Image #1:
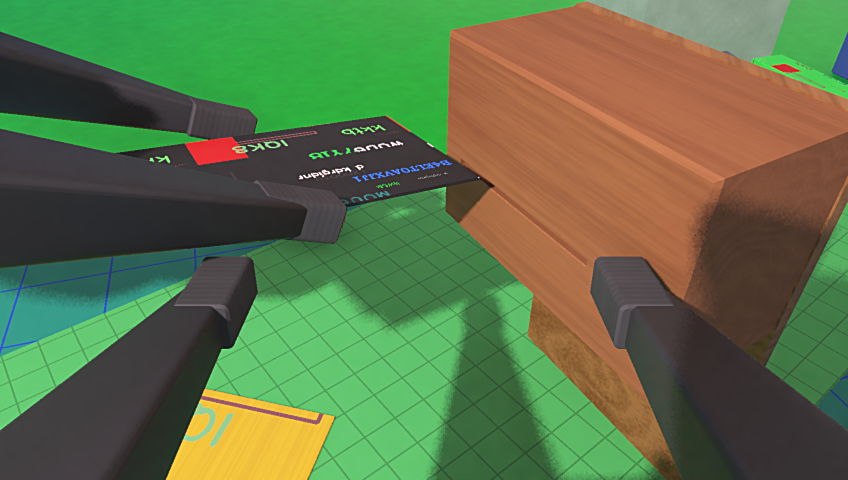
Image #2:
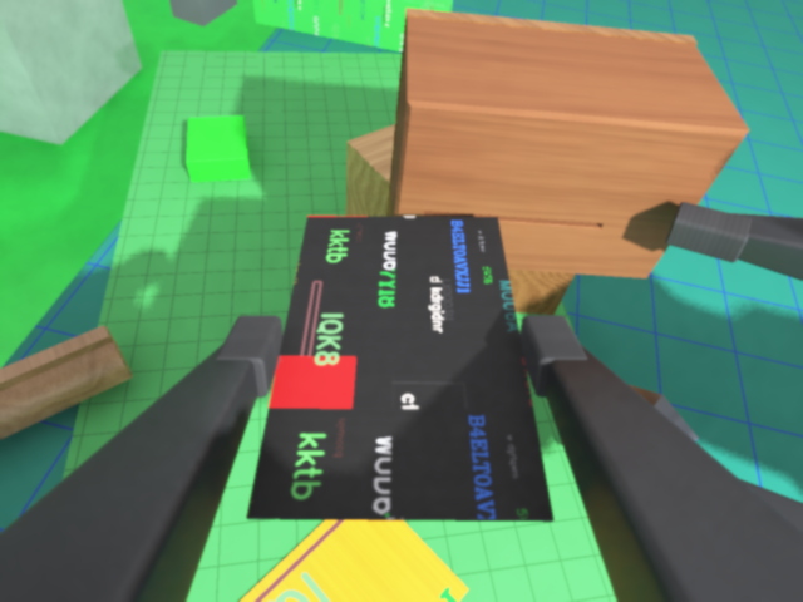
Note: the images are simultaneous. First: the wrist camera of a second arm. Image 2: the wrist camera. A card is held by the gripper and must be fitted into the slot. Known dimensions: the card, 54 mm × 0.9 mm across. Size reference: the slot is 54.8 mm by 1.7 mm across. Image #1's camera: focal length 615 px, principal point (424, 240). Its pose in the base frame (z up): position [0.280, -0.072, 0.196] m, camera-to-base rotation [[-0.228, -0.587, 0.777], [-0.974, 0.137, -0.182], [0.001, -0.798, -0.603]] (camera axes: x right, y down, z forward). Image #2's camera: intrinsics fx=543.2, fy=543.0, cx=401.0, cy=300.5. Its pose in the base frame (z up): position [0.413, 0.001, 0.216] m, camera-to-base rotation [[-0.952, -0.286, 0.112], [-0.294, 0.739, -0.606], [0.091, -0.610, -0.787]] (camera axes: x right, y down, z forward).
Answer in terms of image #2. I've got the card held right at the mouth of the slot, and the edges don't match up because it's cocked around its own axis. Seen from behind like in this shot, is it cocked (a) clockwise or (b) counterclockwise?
b
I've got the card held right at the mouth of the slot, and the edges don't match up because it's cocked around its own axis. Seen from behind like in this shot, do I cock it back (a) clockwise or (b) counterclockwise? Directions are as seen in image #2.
a
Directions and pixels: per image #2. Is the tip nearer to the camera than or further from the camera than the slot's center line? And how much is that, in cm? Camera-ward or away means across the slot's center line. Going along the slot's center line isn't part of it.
1.22 cm nearer
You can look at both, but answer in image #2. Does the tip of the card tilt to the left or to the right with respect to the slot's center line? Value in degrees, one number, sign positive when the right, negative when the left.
-1
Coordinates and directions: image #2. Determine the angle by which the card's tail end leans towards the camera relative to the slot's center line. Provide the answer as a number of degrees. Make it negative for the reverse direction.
6
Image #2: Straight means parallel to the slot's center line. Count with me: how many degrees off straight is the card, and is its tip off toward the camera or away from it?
6 degrees, away from the camera.
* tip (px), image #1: (428, 144)
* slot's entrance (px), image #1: (515, 206)
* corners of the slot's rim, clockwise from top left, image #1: (461, 159), (584, 258), (583, 264), (461, 164)
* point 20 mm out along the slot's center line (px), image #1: (451, 228)
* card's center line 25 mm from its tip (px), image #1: (350, 157)
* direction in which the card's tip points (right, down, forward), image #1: [0.87, -0.21, 0.45]
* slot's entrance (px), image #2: (513, 219)
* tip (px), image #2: (402, 217)
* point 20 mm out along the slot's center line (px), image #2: (522, 269)
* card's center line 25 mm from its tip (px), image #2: (402, 278)
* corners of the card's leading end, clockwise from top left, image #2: (312, 215), (492, 216), (492, 218), (312, 218)
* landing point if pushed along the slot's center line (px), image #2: (402, 200)
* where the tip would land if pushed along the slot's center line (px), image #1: (448, 138)
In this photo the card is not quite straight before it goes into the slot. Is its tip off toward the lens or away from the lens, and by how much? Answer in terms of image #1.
Away from the lens, 3°
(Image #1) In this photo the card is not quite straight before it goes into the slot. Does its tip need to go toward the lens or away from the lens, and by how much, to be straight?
Toward the lens, 3°
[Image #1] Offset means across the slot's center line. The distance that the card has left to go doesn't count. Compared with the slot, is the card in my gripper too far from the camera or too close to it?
It's too far from the camera.
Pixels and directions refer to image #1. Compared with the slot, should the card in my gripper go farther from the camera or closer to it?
It should go closer to the camera.
